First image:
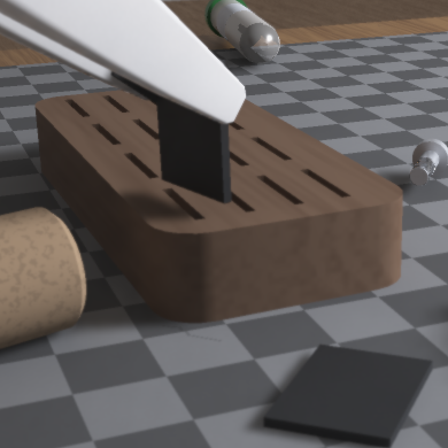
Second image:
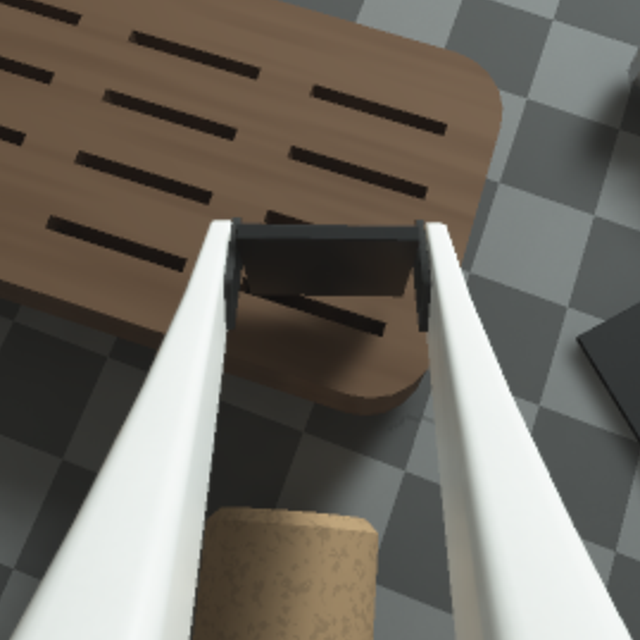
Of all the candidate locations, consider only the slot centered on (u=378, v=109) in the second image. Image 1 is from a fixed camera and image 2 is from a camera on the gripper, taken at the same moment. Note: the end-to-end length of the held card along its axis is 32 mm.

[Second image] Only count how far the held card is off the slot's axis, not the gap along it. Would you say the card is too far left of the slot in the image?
Yes
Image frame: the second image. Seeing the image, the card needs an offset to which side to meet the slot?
The right
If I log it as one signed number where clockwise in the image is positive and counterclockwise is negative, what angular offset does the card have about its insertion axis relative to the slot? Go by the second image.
-17°
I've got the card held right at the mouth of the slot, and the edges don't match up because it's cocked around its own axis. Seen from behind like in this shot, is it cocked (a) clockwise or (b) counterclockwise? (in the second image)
b
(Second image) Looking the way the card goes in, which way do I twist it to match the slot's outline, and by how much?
Clockwise, 17°
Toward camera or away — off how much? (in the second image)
33.1 mm toward the camera.
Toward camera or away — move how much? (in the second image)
33.1 mm away from the camera.
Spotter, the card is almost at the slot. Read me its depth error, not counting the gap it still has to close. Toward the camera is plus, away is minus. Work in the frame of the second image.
+33.1 mm
